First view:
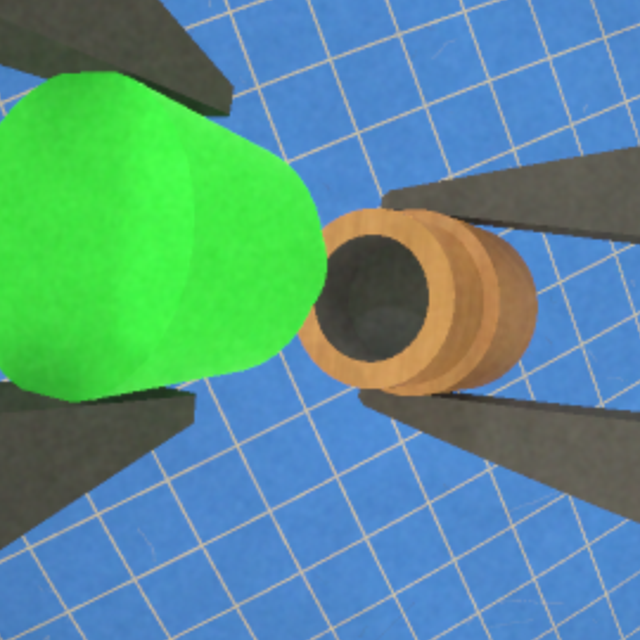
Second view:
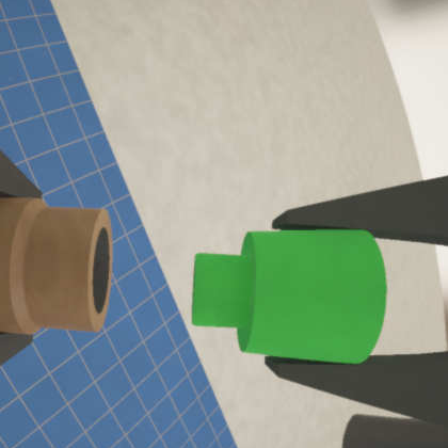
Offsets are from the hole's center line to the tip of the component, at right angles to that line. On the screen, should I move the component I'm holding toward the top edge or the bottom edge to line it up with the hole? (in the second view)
top
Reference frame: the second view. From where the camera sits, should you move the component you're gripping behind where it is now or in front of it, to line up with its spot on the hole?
In front
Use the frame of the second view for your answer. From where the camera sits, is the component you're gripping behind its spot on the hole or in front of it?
Behind
